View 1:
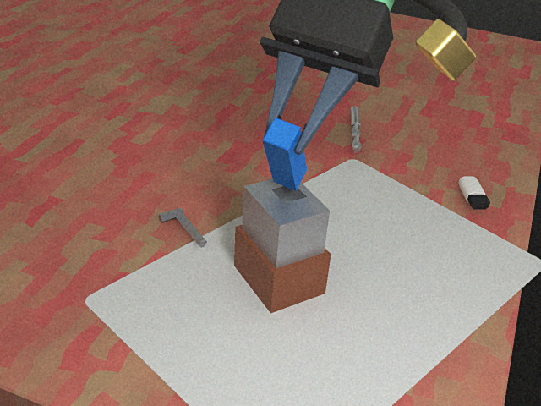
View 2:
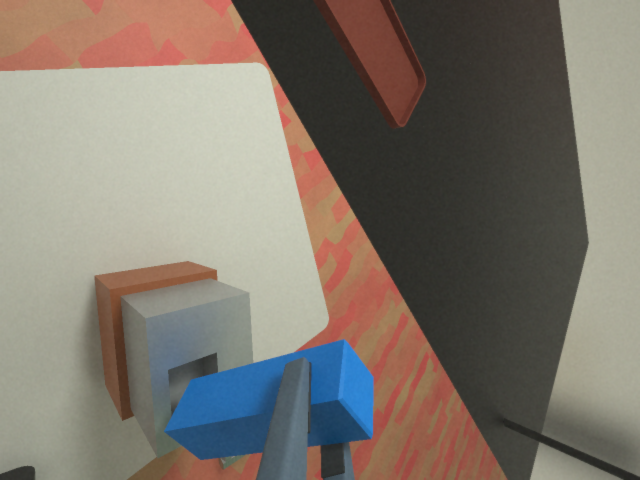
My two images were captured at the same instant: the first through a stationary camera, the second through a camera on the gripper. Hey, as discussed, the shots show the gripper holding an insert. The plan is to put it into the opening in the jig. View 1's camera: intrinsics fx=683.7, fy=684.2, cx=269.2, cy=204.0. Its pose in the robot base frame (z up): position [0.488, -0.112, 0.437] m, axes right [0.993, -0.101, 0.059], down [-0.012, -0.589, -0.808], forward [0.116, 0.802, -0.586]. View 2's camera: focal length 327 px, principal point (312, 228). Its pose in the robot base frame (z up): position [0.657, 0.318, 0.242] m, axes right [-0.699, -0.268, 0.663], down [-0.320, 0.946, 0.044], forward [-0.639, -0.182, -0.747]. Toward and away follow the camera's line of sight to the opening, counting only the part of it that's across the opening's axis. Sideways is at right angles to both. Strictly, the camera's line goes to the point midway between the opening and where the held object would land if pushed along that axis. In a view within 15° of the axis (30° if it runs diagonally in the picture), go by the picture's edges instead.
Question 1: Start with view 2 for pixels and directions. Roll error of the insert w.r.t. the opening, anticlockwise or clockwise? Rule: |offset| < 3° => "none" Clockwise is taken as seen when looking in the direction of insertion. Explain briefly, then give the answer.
Across its tip, its midline runs from (182, 444) to (204, 396)
Matched to the opening, that would run from (175, 432) to (210, 406)
So it's rolled about 33° anticlockwise
Answer: anticlockwise
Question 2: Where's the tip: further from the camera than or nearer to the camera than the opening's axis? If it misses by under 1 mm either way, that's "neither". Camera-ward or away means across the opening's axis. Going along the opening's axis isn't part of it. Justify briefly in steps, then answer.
View 2: tip at (194, 418), opening at (195, 384)
View 1: tip at (290, 176), opening at (289, 193)
Let g be the gap along the axis, d the offset away from view 2's camera, and s the offset to the right in view 2
s ≈ -9.2 mm
In view 2 it looks 9.8 mm out along the axis: 0.56 g + 0.83 d + 0.04 s = 9.8
In view 1 it looks 14.9 mm out along the axis: 0.82 g + 0.25 d - 0.51 s = 14.9
Solving: g = 11.0 mm, d = 4.8 mm
Answer: further
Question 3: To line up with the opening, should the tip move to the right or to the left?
right
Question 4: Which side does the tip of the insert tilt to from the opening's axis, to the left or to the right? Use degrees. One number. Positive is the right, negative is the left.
-32
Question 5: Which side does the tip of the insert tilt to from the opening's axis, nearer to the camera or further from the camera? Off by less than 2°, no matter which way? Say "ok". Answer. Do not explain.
further
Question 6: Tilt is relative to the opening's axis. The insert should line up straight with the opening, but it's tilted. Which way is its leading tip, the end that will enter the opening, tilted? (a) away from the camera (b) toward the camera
a
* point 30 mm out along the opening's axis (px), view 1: (291, 164)
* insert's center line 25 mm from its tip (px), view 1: (287, 163)
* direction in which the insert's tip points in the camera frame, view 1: [0.12, 0.38, 0.92]
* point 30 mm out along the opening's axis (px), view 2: (225, 414)
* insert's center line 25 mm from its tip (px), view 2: (237, 410)
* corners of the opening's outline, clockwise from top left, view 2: (167, 369), (216, 352), (219, 397), (171, 418)
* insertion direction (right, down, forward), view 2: [-0.66, -0.04, 0.75]
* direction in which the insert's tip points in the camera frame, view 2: [-0.84, 0.37, 0.40]
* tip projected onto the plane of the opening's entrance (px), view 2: (184, 407)
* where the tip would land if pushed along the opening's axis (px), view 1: (289, 186)
